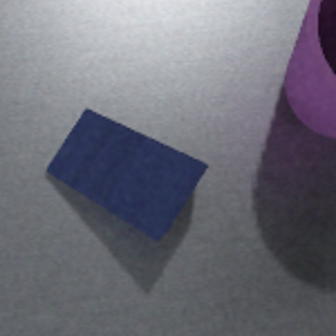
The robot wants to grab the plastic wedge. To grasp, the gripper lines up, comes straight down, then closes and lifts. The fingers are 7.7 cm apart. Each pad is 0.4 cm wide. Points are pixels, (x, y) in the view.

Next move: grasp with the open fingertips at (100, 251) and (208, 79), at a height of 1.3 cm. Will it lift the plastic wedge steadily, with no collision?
Yes
